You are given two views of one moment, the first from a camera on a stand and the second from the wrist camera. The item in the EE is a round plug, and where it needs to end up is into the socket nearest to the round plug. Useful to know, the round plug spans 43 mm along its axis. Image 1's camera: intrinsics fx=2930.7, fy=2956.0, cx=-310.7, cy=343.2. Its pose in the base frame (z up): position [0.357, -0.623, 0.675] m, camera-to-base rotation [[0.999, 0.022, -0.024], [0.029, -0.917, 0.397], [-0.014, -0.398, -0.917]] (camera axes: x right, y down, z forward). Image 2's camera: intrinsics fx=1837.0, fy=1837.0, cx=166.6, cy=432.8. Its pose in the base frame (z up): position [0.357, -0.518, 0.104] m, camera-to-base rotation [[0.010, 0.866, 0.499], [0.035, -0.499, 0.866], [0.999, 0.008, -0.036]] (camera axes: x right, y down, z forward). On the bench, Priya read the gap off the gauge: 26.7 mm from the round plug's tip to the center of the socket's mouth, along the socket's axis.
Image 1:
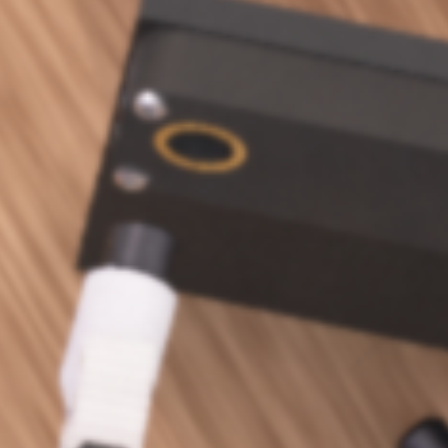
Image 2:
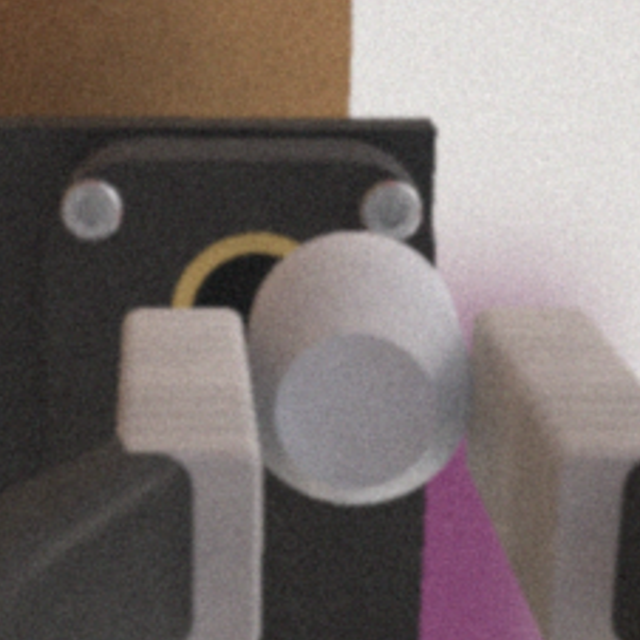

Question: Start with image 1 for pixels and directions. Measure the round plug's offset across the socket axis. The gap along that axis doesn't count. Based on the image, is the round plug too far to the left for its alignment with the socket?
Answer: Yes

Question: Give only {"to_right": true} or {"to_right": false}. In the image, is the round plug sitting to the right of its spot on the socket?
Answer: {"to_right": false}

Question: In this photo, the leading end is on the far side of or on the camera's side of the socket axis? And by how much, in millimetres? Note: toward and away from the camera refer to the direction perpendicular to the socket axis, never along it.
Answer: 9 mm to the camera's side

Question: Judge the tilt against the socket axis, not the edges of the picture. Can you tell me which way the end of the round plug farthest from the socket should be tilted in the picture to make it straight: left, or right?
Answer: Right

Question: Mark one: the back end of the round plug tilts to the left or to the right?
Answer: left

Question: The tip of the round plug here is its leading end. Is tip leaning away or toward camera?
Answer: toward

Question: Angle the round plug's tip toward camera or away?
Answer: away
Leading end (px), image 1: [146, 230]
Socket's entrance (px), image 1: [200, 147]
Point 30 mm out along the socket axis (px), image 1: [175, 270]
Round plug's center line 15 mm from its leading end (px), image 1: [130, 294]
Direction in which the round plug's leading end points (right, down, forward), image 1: [0.29, -0.90, 0.33]
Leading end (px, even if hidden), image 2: [351, 305]
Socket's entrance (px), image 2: [256, 317]
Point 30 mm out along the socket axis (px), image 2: [259, 391]
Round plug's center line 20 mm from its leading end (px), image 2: [353, 347]
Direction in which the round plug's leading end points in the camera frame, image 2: [0.09, -0.26, 0.96]
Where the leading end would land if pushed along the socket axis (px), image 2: [337, 249]
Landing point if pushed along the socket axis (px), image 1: [169, 119]

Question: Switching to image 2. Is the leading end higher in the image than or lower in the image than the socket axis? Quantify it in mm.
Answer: 8 mm higher

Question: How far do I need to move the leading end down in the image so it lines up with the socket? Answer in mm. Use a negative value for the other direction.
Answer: +8
